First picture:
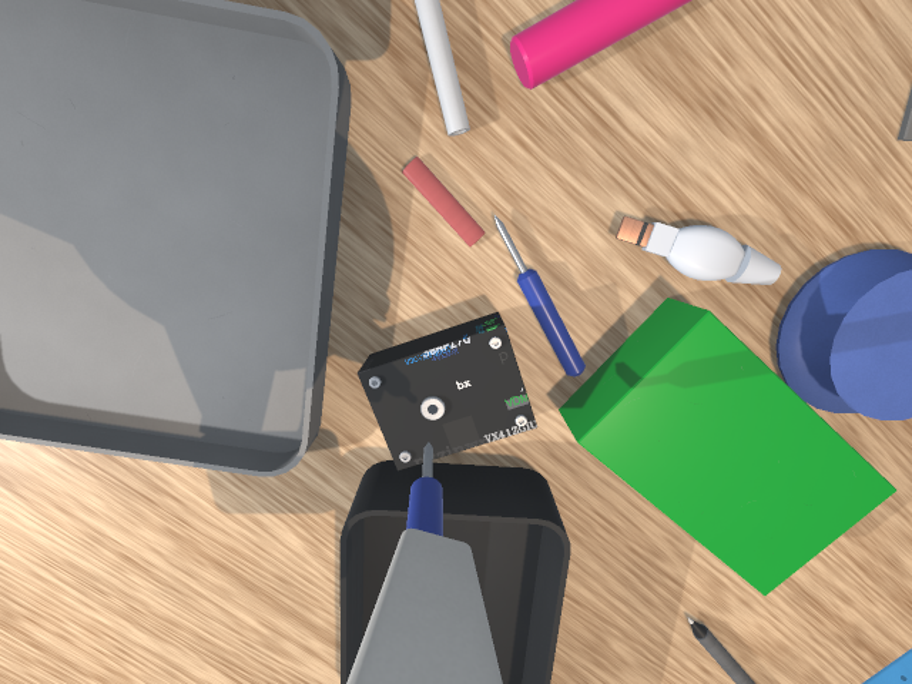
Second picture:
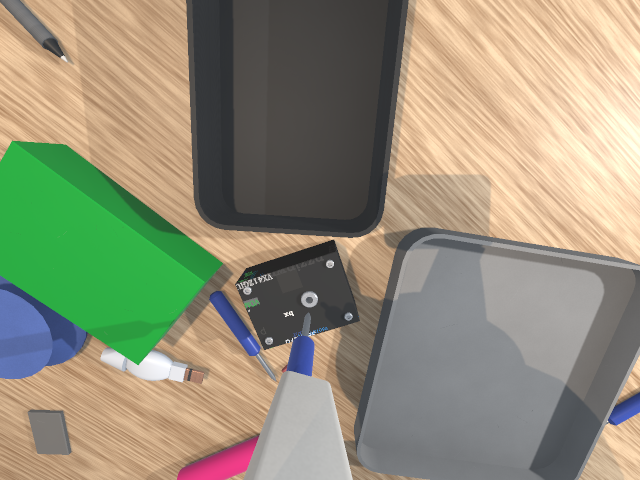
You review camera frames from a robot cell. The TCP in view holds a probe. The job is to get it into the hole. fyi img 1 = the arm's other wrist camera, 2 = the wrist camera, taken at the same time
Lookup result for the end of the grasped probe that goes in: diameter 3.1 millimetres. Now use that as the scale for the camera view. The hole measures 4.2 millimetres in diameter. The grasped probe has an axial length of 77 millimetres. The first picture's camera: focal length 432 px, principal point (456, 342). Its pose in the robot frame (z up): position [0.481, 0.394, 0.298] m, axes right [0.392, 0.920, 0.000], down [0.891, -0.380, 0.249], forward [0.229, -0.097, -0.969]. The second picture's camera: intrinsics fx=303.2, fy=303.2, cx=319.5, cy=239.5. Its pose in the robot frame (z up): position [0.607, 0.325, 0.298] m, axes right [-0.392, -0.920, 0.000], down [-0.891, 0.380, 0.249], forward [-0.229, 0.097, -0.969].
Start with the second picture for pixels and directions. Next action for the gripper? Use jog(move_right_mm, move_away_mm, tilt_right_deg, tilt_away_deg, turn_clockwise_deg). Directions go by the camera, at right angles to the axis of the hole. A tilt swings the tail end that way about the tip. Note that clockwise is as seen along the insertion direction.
jog(-0.1, 3.3, 2, 1, 0)
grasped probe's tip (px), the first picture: (428, 442)
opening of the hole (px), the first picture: (432, 409)
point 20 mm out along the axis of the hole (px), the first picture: (429, 432)
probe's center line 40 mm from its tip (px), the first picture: (425, 518)
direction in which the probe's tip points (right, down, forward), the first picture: [-0.04, -0.26, 0.96]
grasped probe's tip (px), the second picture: (308, 312)
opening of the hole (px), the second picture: (309, 300)
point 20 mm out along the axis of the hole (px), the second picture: (308, 317)
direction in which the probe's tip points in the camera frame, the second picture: [0.04, -0.24, 0.97]
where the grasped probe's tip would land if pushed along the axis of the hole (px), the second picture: (309, 294)
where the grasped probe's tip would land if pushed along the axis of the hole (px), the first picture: (432, 417)
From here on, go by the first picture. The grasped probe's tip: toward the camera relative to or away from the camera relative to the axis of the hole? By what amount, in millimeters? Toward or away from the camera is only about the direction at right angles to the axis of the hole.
away, 3.3 mm
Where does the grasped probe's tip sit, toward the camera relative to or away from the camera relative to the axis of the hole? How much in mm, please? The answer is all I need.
away, 3.3 mm
